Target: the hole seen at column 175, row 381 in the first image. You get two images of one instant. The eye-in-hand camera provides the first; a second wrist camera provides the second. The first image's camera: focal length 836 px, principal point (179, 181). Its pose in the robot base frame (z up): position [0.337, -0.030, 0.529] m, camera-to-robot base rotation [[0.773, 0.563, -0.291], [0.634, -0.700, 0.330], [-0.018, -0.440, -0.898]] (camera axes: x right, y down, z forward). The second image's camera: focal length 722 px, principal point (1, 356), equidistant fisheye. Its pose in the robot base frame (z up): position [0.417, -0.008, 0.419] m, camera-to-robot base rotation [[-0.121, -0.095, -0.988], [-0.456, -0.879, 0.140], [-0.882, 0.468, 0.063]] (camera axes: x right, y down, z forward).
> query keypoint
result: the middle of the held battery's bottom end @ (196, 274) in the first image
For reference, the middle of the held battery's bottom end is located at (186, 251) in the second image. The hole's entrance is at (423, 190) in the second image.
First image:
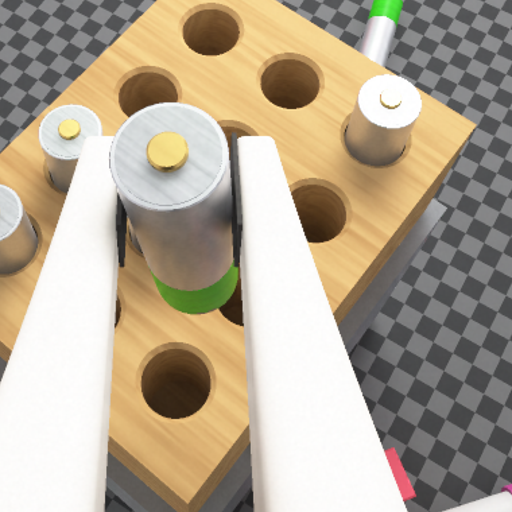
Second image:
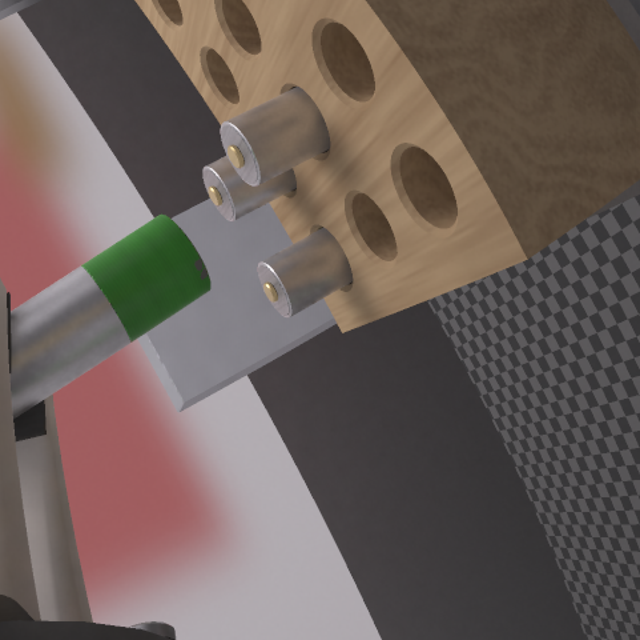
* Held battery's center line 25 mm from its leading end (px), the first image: (185, 225)
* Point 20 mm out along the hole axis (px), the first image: (173, 358)
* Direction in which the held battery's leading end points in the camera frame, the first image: [0.09, 0.39, 0.92]
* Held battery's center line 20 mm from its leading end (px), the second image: (81, 320)
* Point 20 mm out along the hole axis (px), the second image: (333, 241)
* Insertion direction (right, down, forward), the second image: [0.88, -0.47, -0.06]
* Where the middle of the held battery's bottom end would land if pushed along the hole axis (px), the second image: (387, 145)
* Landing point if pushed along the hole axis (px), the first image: (196, 339)
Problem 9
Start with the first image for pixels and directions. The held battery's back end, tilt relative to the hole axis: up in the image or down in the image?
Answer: Down
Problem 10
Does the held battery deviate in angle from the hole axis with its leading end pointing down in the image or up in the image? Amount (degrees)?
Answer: 3 degrees up
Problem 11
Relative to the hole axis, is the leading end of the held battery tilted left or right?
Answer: Right
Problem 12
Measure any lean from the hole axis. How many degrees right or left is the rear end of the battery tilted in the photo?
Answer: 4° left.
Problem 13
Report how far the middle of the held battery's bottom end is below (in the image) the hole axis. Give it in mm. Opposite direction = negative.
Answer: -9
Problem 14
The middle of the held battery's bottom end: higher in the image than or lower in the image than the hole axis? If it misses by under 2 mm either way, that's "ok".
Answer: Higher
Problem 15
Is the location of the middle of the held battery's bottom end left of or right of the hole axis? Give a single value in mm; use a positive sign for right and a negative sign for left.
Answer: 5
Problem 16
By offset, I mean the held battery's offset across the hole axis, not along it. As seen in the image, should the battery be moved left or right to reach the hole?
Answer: Left
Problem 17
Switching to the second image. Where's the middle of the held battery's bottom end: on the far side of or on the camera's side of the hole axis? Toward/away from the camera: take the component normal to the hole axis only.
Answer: Far side
